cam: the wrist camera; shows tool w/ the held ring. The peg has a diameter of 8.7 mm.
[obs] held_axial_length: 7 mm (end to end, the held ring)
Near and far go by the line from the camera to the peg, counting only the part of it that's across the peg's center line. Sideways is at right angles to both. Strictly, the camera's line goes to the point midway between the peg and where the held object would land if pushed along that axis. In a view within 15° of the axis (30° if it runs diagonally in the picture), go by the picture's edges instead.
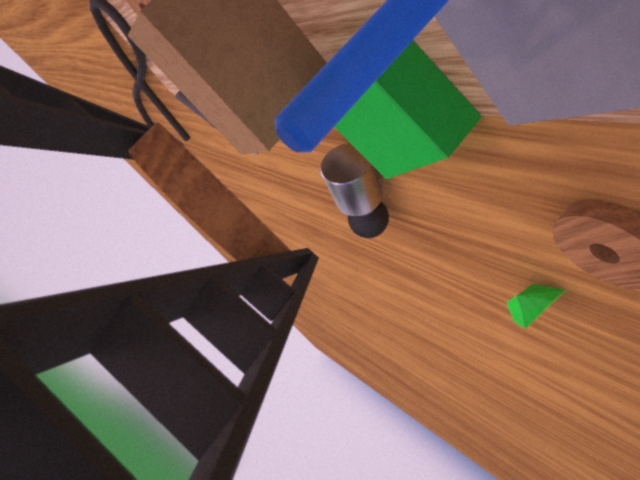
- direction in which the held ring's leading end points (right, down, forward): [0.70, -0.72, 0.04]
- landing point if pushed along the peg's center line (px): (275, 139)
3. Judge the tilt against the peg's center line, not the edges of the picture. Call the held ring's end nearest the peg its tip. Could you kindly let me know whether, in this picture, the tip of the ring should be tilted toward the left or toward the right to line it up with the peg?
The tip should be tilted toward the left.
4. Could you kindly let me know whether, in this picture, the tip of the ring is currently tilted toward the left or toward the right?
The tip is tilted toward the right.
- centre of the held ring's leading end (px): (228, 189)
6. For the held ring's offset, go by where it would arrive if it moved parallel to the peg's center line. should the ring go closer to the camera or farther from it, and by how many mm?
closer to the camera, 4.6 mm
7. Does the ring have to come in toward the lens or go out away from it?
in
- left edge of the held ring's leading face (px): (159, 122)
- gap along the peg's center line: 12.8 mm
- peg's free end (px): (288, 140)
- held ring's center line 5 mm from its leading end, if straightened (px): (209, 210)
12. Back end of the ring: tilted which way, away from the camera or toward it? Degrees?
Away from the camera, 11°
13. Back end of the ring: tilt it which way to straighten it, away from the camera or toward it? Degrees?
Toward the camera, 11°
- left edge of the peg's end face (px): (276, 129)
